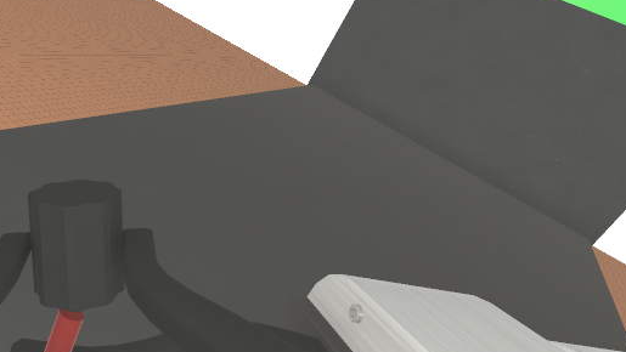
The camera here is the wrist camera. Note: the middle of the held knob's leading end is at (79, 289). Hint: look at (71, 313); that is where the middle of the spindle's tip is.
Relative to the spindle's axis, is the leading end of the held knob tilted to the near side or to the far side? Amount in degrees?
far side, 3°
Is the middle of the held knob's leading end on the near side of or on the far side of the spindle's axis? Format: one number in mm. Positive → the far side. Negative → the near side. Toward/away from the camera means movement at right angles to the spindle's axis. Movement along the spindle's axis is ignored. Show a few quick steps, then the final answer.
Leading end at (79, 289), spindle at (71, 313)
Gap along the axis ≈ 5.4 mm
Pushed straight on, it lands at (72, 310)
Its miss has a component of 2.6 px to the far side
Scale that way ≈ 2.22 px/mm
Offset = 2.6 / 2.22 = 1.2 mm
Final answer: +1.2
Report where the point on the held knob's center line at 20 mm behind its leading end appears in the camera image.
(75, 204)
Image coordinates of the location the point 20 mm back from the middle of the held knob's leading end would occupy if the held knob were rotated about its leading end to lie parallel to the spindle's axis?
(109, 208)
